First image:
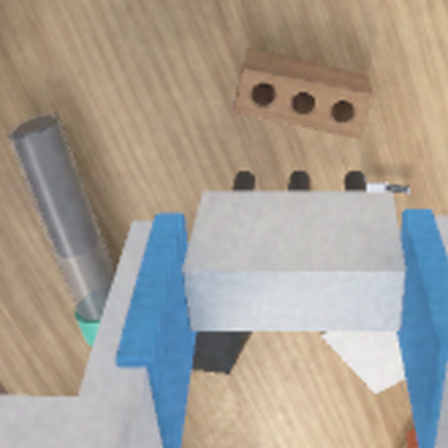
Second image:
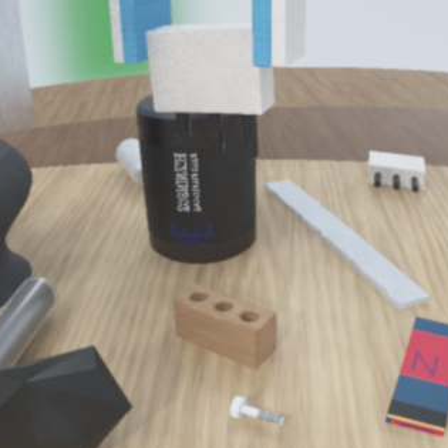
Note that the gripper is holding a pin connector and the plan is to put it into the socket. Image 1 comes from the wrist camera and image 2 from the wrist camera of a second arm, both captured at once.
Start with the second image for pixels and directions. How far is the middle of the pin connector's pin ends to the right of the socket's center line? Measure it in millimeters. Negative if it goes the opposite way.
0.4

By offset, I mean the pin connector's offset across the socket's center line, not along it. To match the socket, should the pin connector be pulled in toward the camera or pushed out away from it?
Pulled in

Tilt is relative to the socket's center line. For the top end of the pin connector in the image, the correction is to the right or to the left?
right

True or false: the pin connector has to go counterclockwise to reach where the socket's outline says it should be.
False.

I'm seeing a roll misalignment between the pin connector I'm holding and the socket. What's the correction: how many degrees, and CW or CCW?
14° CW
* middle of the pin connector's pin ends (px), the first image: (299, 179)
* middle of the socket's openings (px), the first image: (303, 103)
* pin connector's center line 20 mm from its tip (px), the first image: (297, 228)
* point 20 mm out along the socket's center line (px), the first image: (304, 131)
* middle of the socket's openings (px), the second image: (223, 305)
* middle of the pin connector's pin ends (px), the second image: (218, 153)
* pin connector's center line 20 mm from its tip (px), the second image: (213, 96)
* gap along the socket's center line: 58.8 mm
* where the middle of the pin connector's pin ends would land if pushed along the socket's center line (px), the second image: (224, 296)
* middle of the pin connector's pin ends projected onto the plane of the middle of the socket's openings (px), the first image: (296, 86)

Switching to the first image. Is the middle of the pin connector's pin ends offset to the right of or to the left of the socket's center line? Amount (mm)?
1.7 mm left
